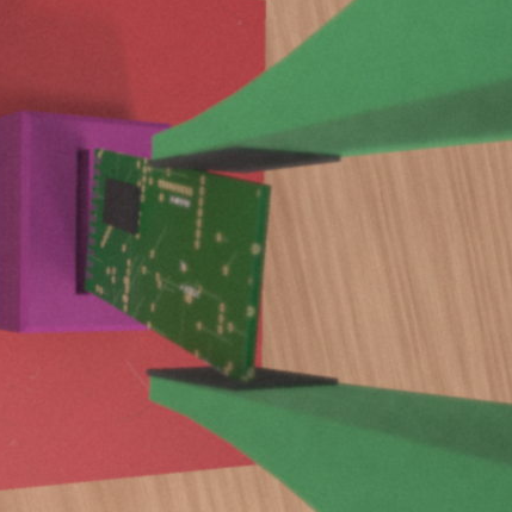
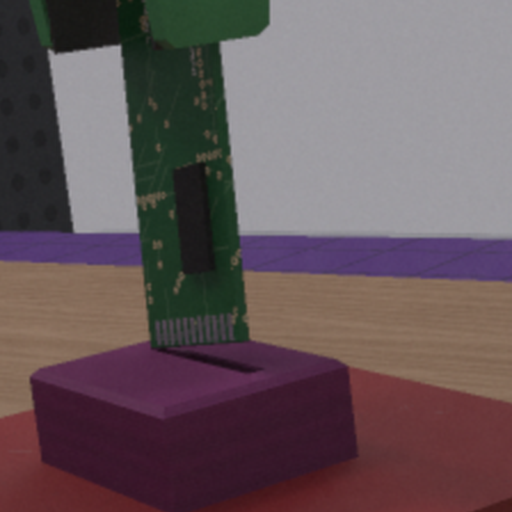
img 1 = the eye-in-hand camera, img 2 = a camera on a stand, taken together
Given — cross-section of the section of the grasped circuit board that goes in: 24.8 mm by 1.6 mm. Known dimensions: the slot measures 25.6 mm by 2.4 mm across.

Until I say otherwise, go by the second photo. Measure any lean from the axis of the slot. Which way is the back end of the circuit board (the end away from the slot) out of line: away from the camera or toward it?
Away from the camera
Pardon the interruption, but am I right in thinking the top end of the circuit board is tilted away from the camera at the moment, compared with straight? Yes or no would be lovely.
Yes
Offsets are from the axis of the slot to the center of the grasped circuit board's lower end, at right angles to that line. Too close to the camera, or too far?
Too close.
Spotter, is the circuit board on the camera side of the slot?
Yes
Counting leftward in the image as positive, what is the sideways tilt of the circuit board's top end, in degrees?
-2°
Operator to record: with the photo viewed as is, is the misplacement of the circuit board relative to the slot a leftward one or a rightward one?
Leftward
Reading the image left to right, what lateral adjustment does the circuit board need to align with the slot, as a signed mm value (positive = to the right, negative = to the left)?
+0.8 mm
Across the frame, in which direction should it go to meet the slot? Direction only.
right
